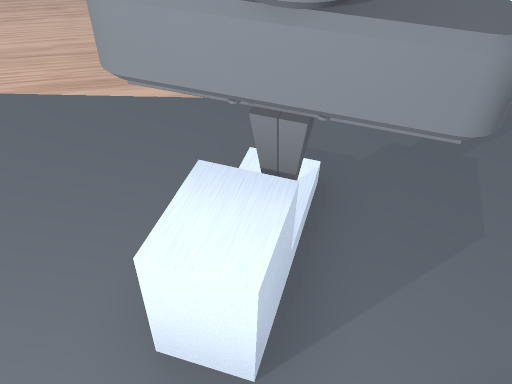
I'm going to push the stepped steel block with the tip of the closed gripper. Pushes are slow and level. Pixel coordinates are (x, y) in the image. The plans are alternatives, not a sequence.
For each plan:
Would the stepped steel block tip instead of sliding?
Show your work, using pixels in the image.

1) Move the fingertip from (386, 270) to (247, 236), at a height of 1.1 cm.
Center of mass: (238, 247)
The push is 1.1 cm up, and the edge of the base is 2.5 cm past the center of mass.
Tipping takes table friction over about 2.3, and most tables have less.
Answer: No.

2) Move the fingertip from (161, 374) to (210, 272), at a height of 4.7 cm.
Center of mass: (238, 247)
The push is 4.7 cm up, and the edge of the base is 8.7 cm past the center of mass.
Tipping takes table friction over about 1.9, and most tables have less.
Answer: No.

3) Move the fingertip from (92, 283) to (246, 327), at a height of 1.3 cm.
Center of mass: (238, 247)
The push is 1.3 cm up, and the edge of the base is 2.5 cm past the center of mass.
Tipping takes table friction over about 1.9, and most tables have less.
Answer: No.

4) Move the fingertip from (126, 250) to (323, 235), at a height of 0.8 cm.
Center of mass: (238, 247)
The push is 0.8 cm up, and the edge of the base is 2.4 cm past the center of mass.
Tipping takes table friction over about 3.0, and most tables have less.
Answer: No.

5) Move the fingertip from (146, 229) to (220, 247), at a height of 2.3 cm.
Center of mass: (238, 247)
The push is 2.3 cm up, and the edge of the base is 2.2 cm past the center of mass.
Tipping takes table friction over about 1.0, and most tables have less.
Answer: No.

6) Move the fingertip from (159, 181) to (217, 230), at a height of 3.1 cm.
Center of mass: (238, 247)
The push is 3.1 cm up, and the edge of the base is 2.5 cm past the center of mass.
Tipping takes table friction over about 0.8, and most tables have less.
Answer: No.
